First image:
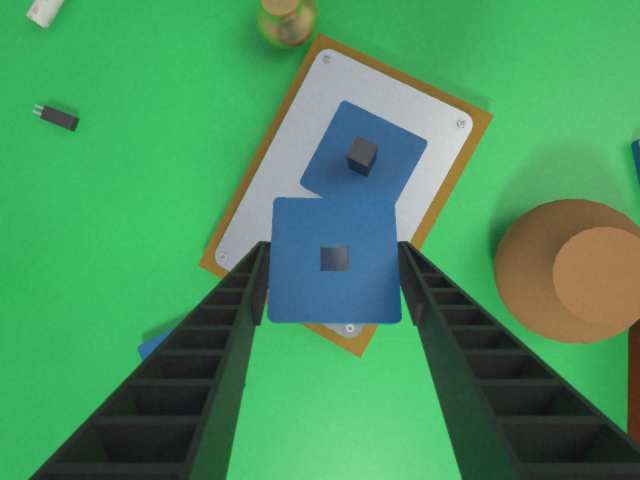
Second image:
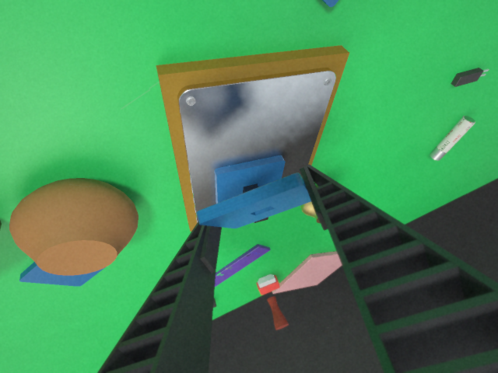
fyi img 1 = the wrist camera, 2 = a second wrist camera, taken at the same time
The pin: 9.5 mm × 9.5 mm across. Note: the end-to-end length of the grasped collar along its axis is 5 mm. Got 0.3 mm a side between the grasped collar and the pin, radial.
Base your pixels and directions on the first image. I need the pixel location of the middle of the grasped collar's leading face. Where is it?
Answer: (333, 261)
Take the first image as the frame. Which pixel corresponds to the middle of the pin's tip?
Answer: (362, 150)
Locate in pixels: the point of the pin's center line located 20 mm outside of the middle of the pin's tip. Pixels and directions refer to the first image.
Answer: (362, 136)
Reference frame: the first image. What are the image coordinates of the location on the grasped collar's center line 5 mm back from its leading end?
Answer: (334, 257)
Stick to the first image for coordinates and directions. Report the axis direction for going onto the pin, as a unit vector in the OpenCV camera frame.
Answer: [0.12, 0.01, 0.99]
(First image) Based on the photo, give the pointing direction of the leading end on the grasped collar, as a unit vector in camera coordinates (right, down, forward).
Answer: [-0.04, 0.32, 0.95]
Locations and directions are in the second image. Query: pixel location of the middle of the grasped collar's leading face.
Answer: (259, 200)
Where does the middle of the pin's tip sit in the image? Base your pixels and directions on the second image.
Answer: (261, 217)
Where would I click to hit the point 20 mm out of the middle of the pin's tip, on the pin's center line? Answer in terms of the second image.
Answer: (273, 245)
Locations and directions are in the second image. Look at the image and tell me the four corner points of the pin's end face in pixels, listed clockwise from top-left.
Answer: (255, 215), (269, 211), (268, 219), (254, 223)
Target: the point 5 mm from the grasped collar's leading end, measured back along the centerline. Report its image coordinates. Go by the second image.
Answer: (262, 210)
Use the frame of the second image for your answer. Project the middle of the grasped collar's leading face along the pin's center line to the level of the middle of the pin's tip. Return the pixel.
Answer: (248, 175)
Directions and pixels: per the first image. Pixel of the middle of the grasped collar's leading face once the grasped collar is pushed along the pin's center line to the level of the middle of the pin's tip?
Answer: (336, 259)
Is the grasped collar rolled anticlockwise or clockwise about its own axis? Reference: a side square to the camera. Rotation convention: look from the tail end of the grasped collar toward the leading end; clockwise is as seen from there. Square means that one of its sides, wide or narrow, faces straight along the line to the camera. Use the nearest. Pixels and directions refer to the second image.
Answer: anticlockwise
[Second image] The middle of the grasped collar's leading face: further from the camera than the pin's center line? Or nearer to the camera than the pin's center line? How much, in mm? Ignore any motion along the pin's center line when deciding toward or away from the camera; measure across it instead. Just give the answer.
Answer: nearer, 44.8 mm
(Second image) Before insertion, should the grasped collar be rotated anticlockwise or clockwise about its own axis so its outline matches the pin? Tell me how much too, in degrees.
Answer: clockwise, 28°
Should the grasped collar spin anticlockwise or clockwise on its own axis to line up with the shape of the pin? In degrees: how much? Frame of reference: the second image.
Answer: clockwise, 28°
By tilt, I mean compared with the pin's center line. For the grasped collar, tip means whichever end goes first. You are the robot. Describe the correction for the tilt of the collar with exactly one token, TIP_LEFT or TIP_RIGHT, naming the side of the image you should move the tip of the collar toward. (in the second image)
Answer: TIP_LEFT
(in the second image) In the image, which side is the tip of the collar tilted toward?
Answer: Right
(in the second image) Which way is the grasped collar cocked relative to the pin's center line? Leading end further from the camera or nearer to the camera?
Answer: nearer
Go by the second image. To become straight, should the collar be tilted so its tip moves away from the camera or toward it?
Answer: It should be tilted so its tip moves away from the camera.
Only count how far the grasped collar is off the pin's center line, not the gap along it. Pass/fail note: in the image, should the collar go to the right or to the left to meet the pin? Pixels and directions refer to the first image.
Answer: To the right
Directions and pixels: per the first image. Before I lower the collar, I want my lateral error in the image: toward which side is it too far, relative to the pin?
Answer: The left.
